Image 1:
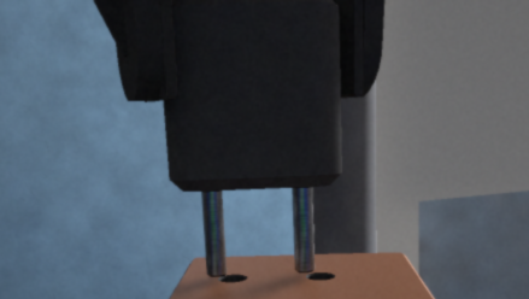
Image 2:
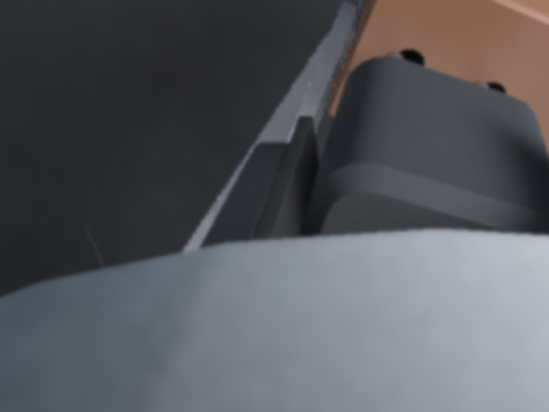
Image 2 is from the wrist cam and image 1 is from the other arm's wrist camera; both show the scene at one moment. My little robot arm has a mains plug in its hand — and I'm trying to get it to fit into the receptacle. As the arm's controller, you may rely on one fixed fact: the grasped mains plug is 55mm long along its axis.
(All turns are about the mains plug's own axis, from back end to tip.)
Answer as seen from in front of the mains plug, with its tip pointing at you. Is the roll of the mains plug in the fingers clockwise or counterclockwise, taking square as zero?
counterclockwise
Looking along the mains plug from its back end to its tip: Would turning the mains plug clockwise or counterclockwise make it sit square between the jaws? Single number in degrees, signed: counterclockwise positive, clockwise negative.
20.7
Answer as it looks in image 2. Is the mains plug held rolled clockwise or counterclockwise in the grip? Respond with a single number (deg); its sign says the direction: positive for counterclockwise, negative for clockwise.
-20.7
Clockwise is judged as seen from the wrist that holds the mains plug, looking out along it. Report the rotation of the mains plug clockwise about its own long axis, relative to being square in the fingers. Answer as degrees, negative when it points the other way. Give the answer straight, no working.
20.7
